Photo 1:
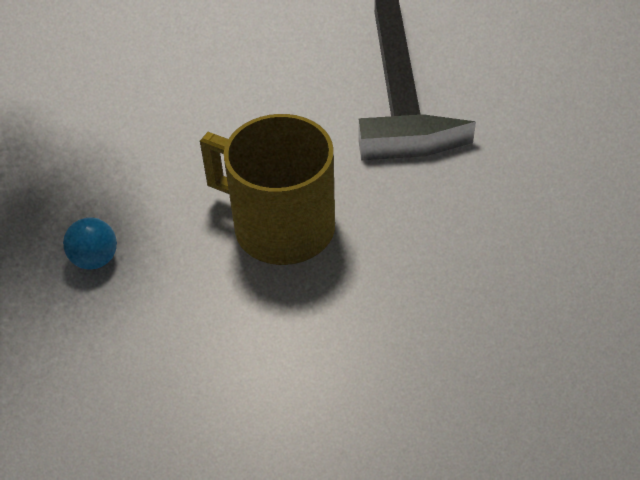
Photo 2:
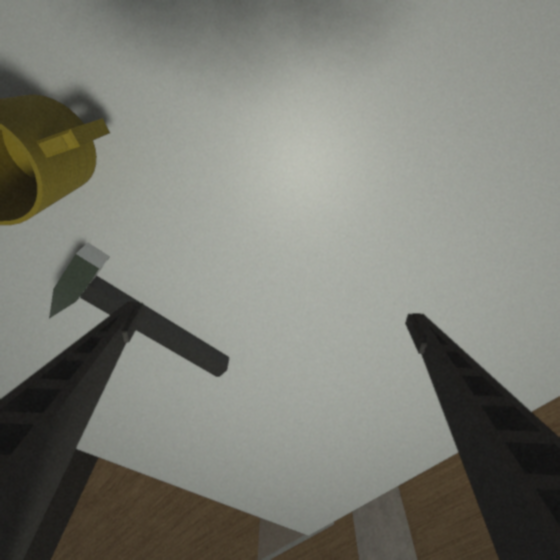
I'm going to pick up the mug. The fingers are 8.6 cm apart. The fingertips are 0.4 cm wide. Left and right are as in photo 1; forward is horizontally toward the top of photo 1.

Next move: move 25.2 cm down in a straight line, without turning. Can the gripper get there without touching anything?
No.
